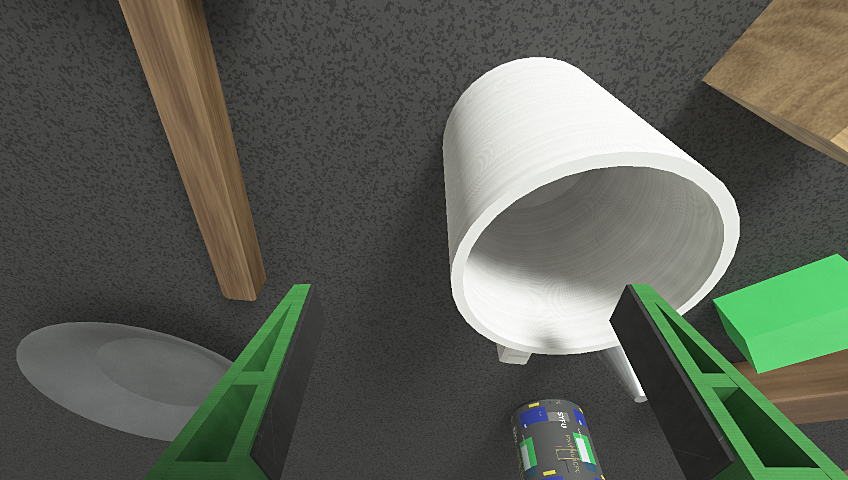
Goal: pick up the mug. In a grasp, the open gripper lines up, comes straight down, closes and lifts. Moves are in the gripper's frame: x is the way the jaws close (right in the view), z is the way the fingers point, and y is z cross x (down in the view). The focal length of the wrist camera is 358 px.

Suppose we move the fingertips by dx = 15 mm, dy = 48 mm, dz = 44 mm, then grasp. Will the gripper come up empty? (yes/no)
no
